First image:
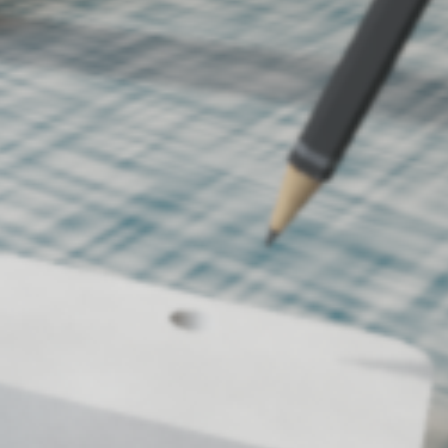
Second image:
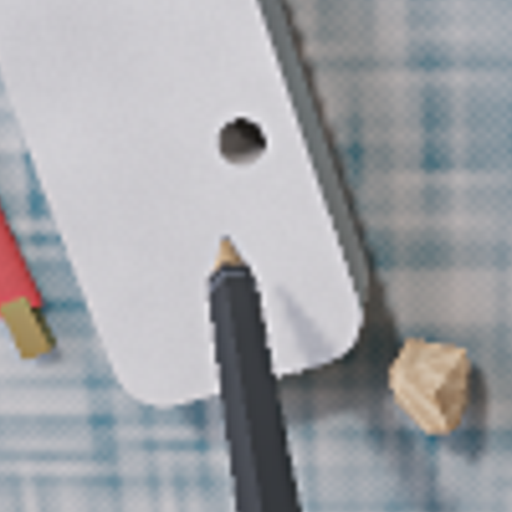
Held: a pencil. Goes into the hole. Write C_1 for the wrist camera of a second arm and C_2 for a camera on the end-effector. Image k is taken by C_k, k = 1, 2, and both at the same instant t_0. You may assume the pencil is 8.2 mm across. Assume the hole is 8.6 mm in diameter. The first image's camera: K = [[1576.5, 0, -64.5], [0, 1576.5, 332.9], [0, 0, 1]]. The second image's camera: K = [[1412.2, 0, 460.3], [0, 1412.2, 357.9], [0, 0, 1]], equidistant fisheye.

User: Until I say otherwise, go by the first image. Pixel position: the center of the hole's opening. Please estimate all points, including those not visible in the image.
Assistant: [192, 320]

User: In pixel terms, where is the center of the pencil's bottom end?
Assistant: [266, 246]

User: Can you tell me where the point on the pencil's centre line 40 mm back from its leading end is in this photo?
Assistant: [383, 33]

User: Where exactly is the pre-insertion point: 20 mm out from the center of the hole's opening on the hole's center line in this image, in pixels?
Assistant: [209, 219]

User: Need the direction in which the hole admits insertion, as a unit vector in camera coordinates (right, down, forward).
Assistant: [-0.07, 0.87, 0.48]

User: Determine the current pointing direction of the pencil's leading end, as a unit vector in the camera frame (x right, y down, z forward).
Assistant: [-0.38, 0.83, 0.42]

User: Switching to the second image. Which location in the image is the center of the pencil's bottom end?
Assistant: [225, 236]

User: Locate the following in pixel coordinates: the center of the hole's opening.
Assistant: [241, 142]

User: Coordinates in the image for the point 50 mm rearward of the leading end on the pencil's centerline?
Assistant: [254, 421]

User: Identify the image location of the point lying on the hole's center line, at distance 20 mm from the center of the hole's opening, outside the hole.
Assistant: [222, 169]

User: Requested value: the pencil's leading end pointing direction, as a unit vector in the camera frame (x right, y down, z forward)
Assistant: [-0.21, -0.55, 0.80]

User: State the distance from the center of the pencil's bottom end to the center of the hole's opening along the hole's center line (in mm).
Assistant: 18.8 mm

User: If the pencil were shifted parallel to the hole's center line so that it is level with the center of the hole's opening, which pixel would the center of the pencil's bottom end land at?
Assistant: [242, 206]

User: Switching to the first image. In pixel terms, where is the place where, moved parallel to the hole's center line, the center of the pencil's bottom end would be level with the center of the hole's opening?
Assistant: [248, 342]

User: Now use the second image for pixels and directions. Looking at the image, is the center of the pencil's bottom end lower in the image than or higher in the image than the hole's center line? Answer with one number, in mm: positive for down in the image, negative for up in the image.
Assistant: +11.3

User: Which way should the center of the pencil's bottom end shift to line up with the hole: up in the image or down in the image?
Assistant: Up

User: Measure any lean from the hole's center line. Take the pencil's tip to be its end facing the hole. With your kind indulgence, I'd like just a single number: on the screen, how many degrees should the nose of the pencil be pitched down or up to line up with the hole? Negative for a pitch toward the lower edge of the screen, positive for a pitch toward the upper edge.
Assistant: -13°

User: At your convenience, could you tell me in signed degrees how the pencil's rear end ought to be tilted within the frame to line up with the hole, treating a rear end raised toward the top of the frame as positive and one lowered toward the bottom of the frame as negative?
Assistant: +13°

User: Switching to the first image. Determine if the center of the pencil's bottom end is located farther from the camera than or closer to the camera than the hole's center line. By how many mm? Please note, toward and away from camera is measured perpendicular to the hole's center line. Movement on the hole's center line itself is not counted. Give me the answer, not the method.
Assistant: Closer, 4.7 mm

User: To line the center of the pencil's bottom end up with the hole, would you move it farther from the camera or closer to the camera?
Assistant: Farther
